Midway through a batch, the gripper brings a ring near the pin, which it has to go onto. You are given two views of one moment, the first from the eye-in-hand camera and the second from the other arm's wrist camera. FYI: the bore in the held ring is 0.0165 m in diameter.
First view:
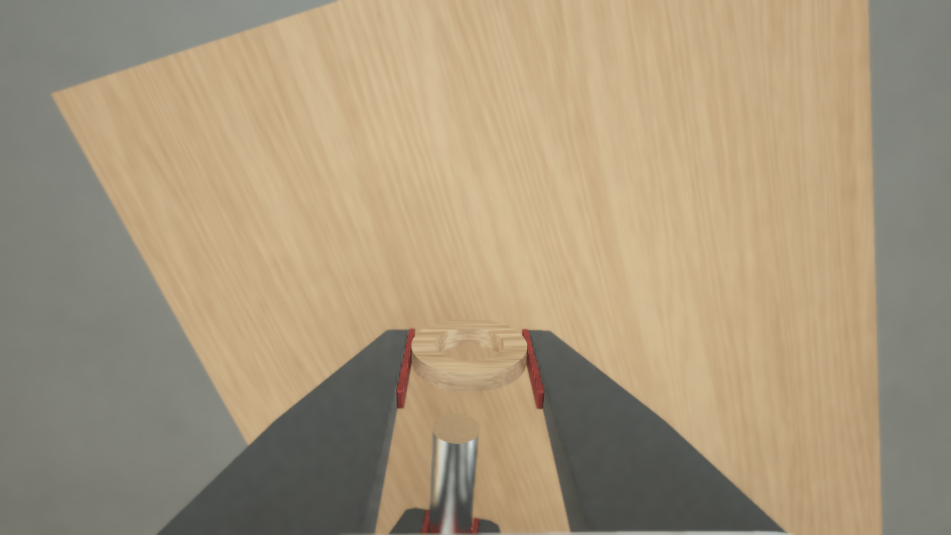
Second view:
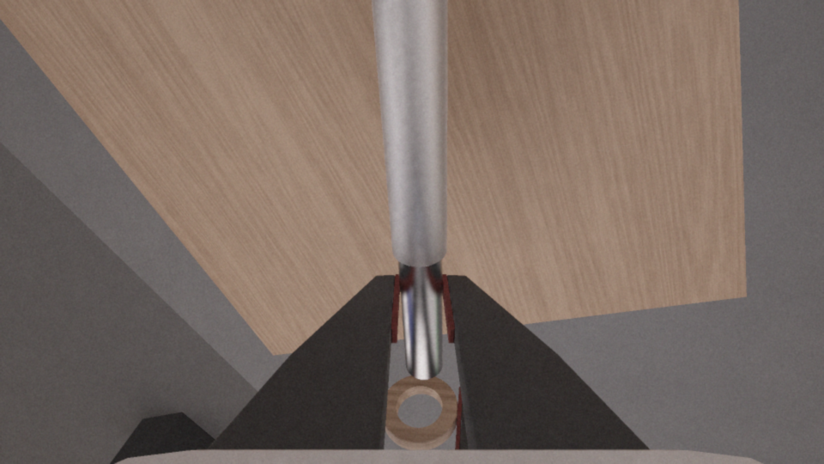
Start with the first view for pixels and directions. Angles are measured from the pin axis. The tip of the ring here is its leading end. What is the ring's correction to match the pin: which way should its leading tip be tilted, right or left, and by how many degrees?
Left, 3 degrees

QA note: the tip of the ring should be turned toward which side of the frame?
Left

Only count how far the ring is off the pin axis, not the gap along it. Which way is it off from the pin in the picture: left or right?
Right

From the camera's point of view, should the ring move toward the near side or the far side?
Toward the far side.
